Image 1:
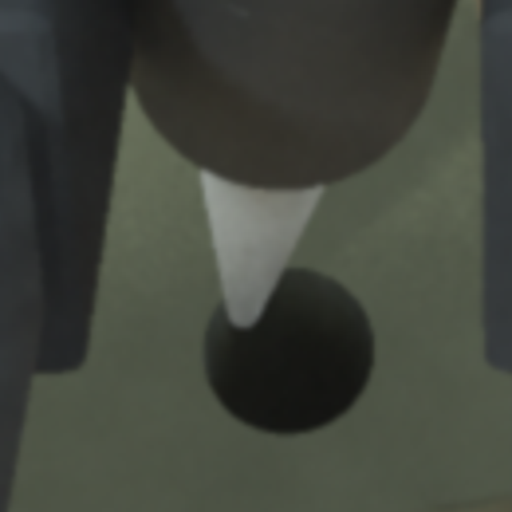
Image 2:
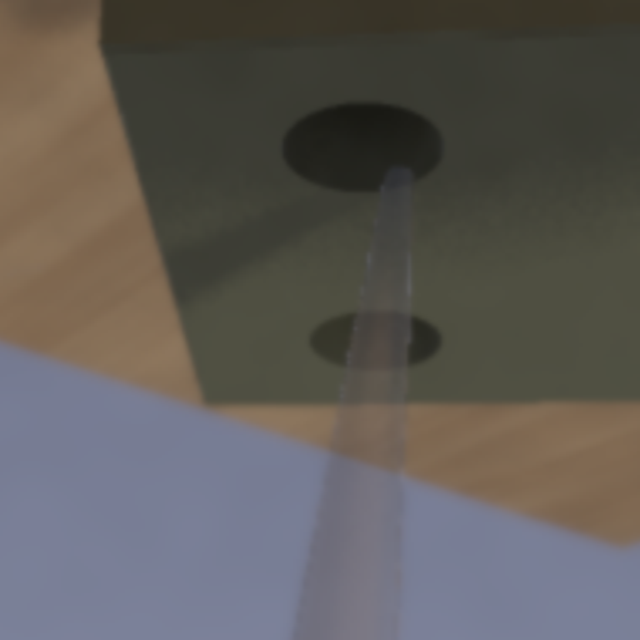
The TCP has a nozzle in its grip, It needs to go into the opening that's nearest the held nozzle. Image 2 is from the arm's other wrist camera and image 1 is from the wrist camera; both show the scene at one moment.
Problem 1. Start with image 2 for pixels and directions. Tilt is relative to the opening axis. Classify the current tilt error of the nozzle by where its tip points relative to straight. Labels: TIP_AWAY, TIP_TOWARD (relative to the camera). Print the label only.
TIP_AWAY

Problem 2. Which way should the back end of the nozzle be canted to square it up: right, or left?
It should be canted right.

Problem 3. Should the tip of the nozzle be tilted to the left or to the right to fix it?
The tip should be tilted to the left.

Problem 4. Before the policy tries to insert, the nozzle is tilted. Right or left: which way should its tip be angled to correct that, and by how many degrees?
Left, 4.7 degrees

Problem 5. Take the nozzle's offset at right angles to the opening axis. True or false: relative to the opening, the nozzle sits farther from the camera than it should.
True

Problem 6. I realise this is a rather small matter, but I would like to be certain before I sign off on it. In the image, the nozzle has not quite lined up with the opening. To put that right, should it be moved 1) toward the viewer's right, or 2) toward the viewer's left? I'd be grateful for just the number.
2

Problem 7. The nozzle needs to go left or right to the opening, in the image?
Left

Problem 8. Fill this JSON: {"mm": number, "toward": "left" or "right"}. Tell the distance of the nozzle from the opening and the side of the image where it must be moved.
{"mm": 2.3, "toward": "left"}
